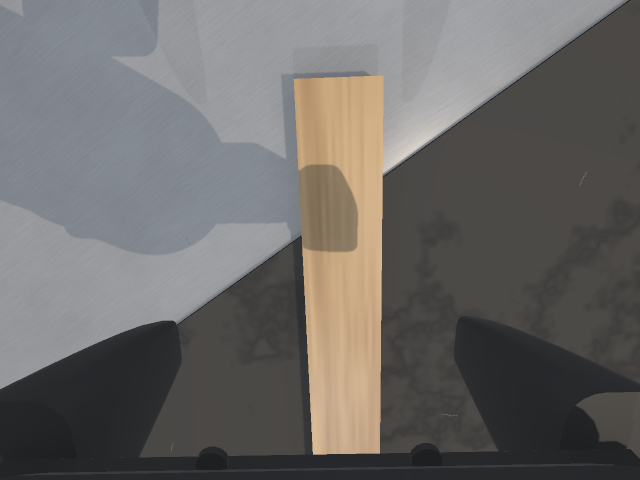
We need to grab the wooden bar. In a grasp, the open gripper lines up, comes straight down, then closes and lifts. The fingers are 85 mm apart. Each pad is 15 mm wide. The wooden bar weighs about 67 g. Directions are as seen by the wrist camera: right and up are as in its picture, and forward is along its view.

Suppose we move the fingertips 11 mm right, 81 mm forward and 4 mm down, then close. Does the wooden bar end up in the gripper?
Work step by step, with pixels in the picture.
Open fingertips: (258, 307) and (419, 305)
Their height above the table: 6 mm
Way in: clear.
The fingers overlap it by 7 mm from their tips.
Width at the pads: 38 mm
Once gripped, the pads press on it head-on.
Weight: about 67 g
Center of mass: (342, 308), 2 mm horizontally from the middle of where it's gripped
The pads can hold that.
Answer: Yes.
